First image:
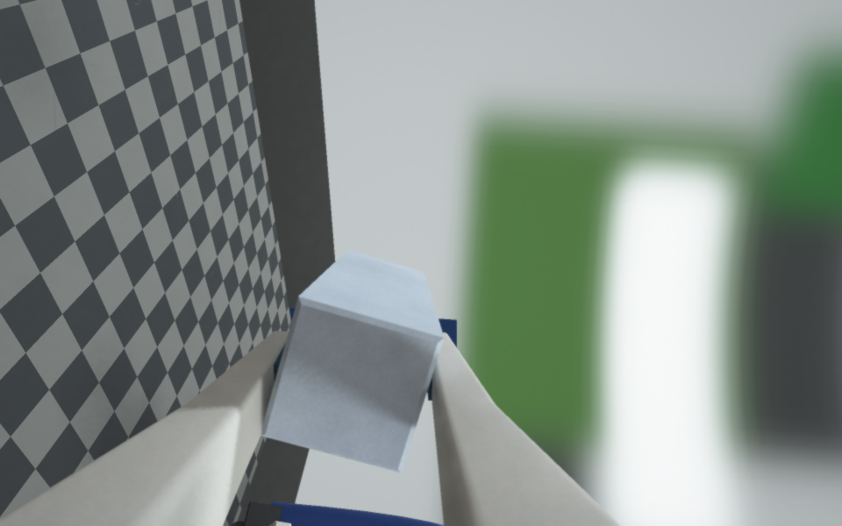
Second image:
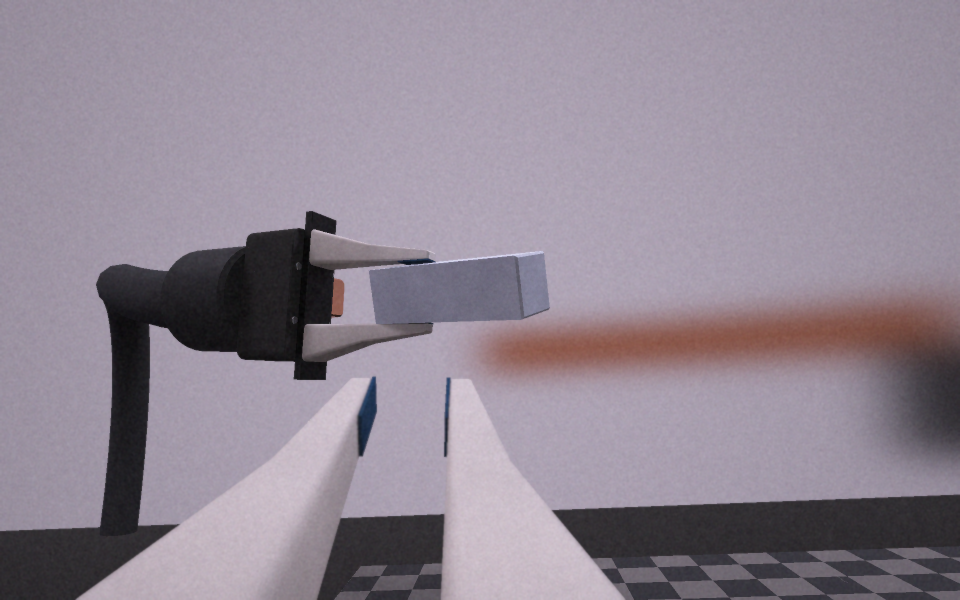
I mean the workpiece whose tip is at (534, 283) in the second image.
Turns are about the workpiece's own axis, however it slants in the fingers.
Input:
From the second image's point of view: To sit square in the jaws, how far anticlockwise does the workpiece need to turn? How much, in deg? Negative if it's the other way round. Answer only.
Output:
-16
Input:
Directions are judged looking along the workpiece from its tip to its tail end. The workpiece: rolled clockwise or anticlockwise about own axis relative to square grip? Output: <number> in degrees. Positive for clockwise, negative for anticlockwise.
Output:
-16
